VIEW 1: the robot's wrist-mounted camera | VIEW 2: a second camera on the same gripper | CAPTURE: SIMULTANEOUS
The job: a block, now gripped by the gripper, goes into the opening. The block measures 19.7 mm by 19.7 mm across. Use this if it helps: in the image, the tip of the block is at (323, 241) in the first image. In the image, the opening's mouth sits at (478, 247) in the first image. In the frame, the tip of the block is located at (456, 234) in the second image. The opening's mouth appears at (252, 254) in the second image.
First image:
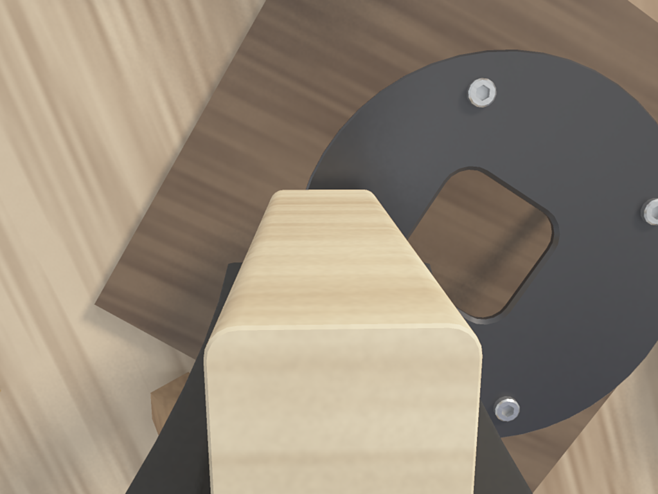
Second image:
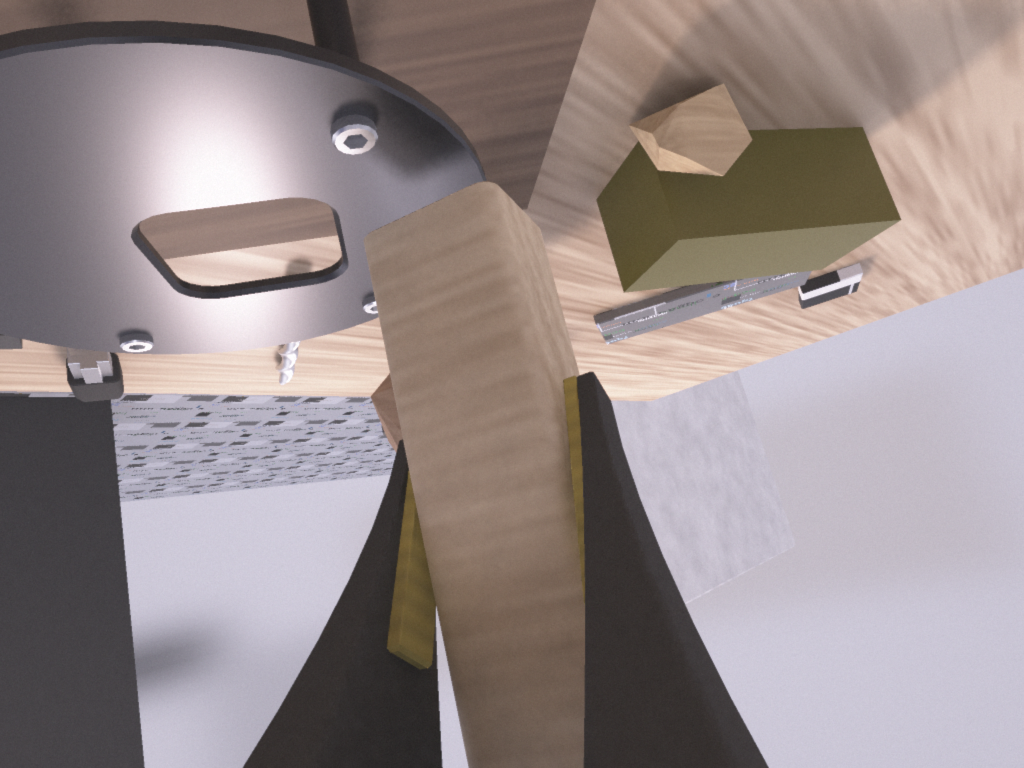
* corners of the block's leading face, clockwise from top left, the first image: (269, 189), (376, 189), (374, 291), (272, 292)
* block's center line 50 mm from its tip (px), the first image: (333, 349)
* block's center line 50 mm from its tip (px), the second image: (544, 606)
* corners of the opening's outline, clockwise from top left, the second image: (122, 221), (328, 195), (347, 277), (190, 301)
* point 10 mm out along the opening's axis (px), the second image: (261, 314)
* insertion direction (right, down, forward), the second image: [-0.23, -0.95, 0.23]
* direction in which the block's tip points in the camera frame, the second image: [-0.23, -0.95, 0.23]
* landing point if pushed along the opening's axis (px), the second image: (442, 178)
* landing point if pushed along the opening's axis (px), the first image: (322, 231)

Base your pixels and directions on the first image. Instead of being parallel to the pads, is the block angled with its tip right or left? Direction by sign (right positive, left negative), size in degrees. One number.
-1.7

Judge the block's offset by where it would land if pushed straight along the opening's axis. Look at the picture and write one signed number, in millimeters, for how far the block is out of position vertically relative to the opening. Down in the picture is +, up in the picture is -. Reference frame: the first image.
-3.6 mm

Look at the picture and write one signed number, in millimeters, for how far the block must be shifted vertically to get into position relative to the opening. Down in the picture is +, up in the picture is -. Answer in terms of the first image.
+3.6 mm

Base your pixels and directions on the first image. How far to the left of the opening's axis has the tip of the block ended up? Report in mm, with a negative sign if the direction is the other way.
32.1

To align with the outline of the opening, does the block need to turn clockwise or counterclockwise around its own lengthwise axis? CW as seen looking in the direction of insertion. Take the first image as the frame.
clockwise

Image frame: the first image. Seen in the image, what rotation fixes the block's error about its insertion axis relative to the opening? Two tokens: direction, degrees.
clockwise 32.1
